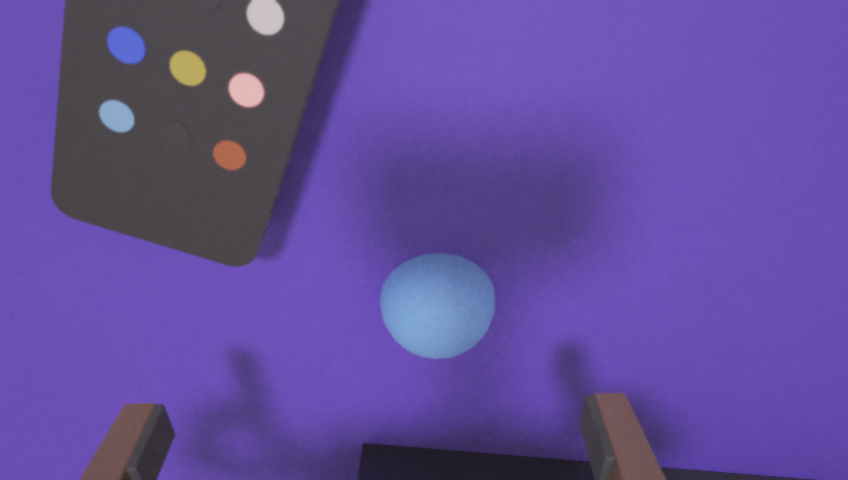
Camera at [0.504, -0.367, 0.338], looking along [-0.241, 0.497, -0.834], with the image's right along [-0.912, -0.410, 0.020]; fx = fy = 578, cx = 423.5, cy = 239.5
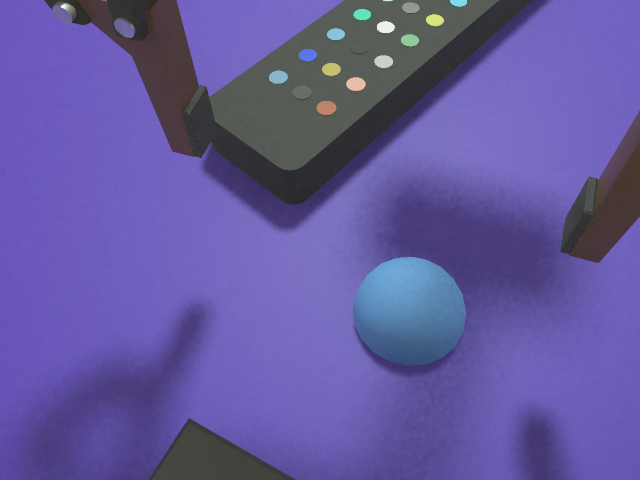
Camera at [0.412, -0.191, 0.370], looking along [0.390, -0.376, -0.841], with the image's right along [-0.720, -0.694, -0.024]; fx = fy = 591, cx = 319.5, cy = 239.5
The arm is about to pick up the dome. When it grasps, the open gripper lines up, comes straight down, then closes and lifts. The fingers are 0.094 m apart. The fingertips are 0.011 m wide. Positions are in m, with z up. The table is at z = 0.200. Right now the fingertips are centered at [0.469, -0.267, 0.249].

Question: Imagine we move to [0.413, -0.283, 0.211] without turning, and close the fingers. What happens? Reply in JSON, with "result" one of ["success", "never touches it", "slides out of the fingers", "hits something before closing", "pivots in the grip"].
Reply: {"result": "hits something before closing"}

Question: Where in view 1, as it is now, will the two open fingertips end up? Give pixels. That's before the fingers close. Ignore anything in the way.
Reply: [420, 328] and [740, 322]

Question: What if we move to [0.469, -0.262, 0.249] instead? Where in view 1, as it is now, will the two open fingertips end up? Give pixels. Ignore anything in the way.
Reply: [166, 431] and [569, 422]

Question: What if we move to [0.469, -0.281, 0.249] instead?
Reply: [183, 377] and [617, 368]
